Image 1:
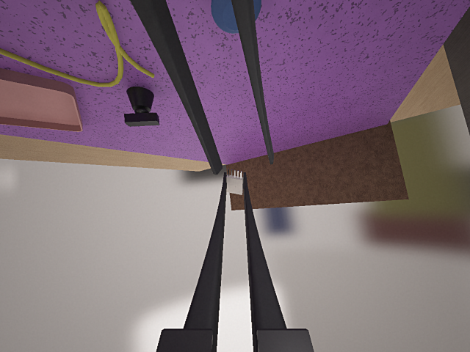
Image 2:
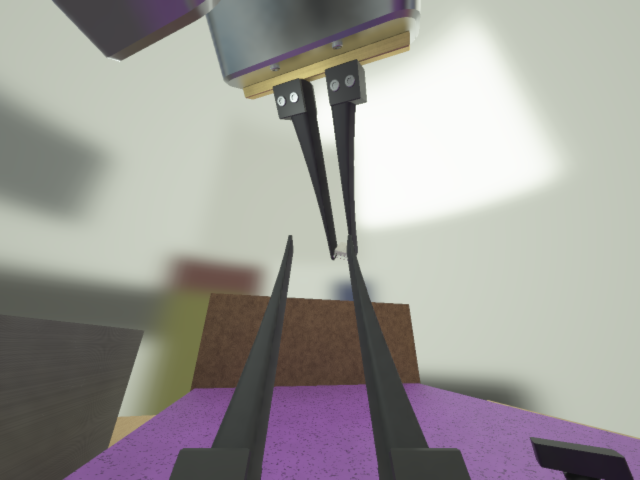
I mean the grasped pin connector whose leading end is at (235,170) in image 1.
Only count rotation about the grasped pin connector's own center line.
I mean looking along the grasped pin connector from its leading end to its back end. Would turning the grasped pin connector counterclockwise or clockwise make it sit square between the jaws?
Counterclockwise
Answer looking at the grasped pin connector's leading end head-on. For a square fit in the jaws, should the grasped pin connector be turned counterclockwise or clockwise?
Counterclockwise
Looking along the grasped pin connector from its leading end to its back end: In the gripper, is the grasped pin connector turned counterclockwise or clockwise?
Clockwise
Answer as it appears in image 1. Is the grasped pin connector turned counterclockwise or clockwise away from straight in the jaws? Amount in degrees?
14° clockwise
